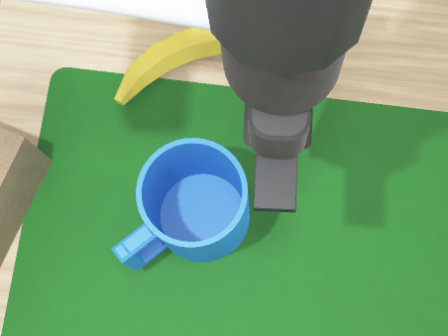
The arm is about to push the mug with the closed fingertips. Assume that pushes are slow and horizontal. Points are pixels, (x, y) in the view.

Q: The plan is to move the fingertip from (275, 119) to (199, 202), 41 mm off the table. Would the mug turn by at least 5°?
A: No
